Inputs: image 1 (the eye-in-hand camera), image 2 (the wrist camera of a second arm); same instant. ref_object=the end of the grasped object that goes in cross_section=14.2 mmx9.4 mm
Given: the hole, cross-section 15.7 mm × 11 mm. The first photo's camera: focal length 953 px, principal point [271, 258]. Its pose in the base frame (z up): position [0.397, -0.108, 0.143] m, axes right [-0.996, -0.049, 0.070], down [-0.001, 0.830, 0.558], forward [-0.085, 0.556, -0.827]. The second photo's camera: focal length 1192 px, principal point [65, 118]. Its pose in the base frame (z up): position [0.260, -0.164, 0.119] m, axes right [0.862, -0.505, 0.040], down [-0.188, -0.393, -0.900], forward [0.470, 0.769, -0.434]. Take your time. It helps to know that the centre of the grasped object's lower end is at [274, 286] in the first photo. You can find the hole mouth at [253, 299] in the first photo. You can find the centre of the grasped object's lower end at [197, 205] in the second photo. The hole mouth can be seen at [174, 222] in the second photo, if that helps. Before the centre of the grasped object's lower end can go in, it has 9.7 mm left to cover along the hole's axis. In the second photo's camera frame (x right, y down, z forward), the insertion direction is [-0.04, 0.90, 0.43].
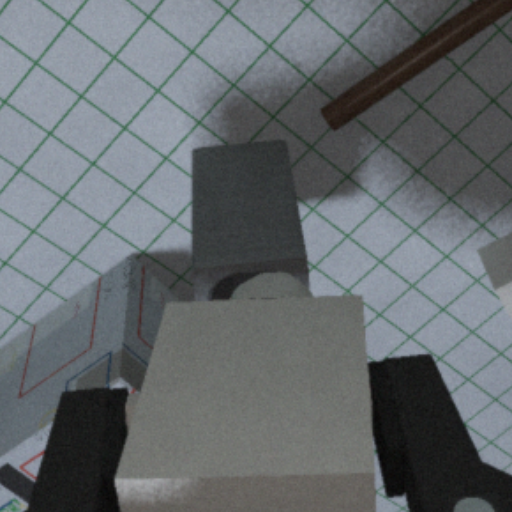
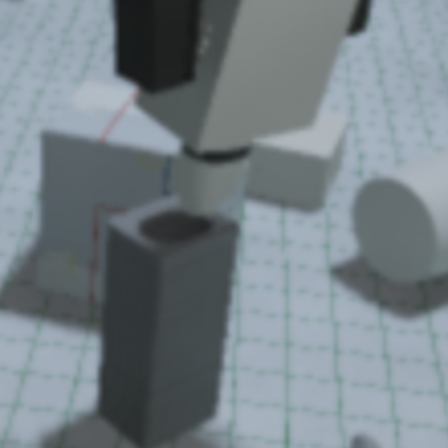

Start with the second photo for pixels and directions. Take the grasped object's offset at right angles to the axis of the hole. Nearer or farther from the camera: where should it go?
farther
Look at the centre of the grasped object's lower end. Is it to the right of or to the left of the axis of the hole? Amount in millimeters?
right, 4 mm
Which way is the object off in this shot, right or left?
It's off to the right.
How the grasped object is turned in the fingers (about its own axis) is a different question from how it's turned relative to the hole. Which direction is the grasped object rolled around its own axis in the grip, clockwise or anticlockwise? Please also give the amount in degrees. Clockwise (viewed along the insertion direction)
0°
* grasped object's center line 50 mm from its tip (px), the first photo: [255, 477]
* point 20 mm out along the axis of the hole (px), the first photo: [259, 369]
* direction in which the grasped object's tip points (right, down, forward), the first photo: [0.05, -0.46, 0.89]
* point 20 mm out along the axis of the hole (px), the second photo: [182, 131]
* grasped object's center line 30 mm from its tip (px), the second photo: [241, 62]
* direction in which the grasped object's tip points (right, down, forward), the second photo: [-0.20, 0.87, 0.45]
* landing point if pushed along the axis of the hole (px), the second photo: [193, 250]
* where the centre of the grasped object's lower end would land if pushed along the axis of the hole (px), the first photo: [270, 254]
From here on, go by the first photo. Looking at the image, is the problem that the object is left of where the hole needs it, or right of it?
It's right of it.
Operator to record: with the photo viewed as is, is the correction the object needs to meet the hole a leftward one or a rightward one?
Leftward
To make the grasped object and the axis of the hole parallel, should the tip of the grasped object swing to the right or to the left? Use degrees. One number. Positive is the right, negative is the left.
-6
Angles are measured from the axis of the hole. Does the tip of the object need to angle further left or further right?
Further left
